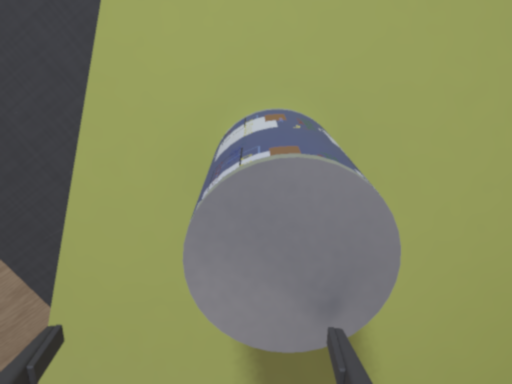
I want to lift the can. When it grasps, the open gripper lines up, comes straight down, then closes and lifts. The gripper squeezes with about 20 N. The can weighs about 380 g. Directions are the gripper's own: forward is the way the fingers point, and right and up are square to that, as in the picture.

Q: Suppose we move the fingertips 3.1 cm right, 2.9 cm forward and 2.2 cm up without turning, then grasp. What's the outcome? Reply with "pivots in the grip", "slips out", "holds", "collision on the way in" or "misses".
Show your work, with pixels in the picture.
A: Open fingertips: (168, 238) and (398, 240)
Their height above the table: 8.8 cm
Way in: clear.
The fingers overlap it by 2.2 cm from their tips.
Width at the pads: 7.3 cm
Once gripped, the pads press on it head-on.
Weight: about 380 g
Center of mass: (281, 205), 0.2 cm horizontally from the middle of where it's gripped
The pads can hold that.
Answer: holds
